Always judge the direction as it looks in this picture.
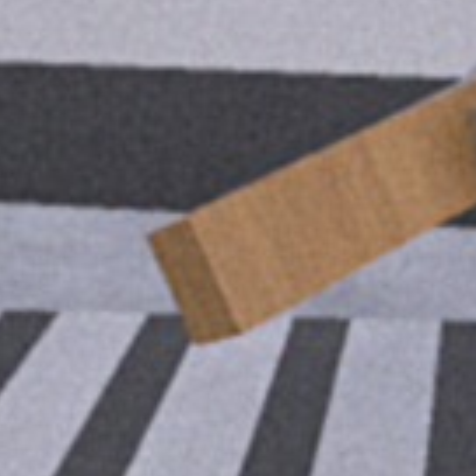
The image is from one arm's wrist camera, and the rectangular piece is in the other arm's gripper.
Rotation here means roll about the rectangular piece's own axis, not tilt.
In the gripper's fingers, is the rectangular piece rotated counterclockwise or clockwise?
Counterclockwise
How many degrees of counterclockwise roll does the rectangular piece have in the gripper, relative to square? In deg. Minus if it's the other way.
9
